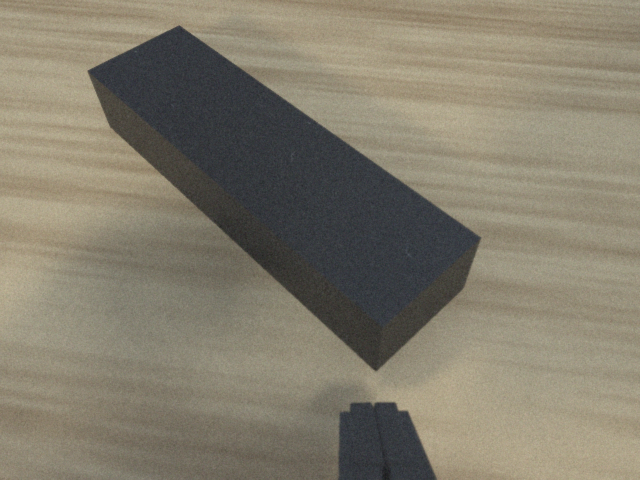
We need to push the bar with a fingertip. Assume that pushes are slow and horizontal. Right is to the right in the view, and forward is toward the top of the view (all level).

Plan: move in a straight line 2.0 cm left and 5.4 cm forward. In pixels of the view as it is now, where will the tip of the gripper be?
(287, 226)

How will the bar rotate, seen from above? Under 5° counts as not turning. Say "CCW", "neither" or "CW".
CCW

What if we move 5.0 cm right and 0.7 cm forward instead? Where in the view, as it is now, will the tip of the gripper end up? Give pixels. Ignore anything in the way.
(599, 390)
